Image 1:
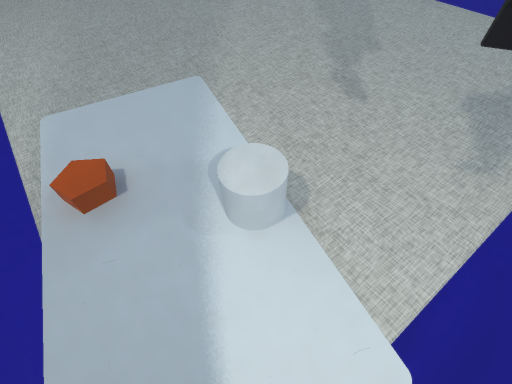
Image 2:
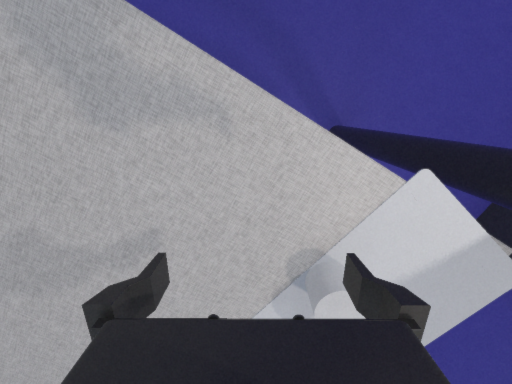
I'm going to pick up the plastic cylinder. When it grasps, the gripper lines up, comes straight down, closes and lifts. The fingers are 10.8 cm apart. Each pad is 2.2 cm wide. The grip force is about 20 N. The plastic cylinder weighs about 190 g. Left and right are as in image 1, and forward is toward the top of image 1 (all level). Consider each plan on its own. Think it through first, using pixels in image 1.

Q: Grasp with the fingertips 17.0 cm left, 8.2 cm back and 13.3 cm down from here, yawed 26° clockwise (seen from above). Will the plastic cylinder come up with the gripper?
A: Open fingertips: [210, 251] and [298, 184]
Their height above the table: 3.6 cm
Way in: clear.
The fingers overlap it by 2.3 cm from their tips.
They only catch its edge, so the first finger pushes it aside.
Answer: No

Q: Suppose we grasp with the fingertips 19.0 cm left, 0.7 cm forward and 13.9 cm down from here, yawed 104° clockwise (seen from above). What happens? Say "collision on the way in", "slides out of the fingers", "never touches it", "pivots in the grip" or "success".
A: Open fingertips: [204, 135] and [280, 172]
Their height above the table: 3.0 cm
Way in: a finger hits the plastic cylinder at [279, 161].
Answer: collision on the way in

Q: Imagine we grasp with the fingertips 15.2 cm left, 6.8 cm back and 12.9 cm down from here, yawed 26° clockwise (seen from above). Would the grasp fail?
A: Open fingertips: [231, 234] and [315, 171]
Their height above the table: 4.0 cm
Way in: clear.
The fingers overlap it by 1.9 cm from their tips.
They meet a corner or a slope.
That's too steep for friction to hold.
Answer: Yes.

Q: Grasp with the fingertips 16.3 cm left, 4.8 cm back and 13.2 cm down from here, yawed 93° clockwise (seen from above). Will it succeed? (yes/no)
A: Open fingertips: [217, 169] and [317, 204]
Their height above the table: 3.8 cm
Way in: clear.
The fingers overlap it by 2.2 cm from their tips.
Width at the pads: 6.6 cm
Once gripped, the pads press on it head-on.
Weight: about 190 g
Center of mass: [253, 187], 0.1 cm horizontally from the middle of where it's gripped
The pads can hold that.
Answer: yes

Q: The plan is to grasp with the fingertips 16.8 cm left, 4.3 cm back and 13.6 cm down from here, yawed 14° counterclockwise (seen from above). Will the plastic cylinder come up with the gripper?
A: Open fingertips: [251, 230] and [265, 147]
Their height above the table: 3.4 cm
Way in: clear.
The fingers overlap it by 2.6 cm from their tips.
Width at the pads: 6.6 cm
Once gripped, the pads press on it head-on.
Weight: about 190 g
Center of mass: [253, 187], 0.6 cm horizontally from the middle of where it's gripped
The pads can hold that.
Answer: Yes.

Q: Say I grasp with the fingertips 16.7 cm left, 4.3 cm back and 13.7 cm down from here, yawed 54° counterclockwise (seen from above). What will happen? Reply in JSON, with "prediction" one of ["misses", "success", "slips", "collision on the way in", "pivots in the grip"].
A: Open fingertips: [235, 154] and [292, 224]
Their height above the table: 3.2 cm
Way in: clear.
The fingers overlap it by 2.7 cm from their tips.
Width at the pads: 6.6 cm
Once gripped, the pads press on it head-on.
Weight: about 190 g
Center of mass: [253, 187], 0.6 cm horizontally from the middle of where it's gripped
The pads can hold that.
Answer: {"prediction": "success"}

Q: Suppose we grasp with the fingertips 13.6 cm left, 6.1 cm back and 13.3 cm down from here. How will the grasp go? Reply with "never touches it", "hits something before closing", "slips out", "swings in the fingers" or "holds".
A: Open fingertips: [274, 243] and [308, 159]
Their height above the table: 3.6 cm
Way in: clear.
The fingers overlap it by 2.3 cm from their tips.
They meet a corner or a slope.
That's too steep for friction to hold.
Answer: slips out
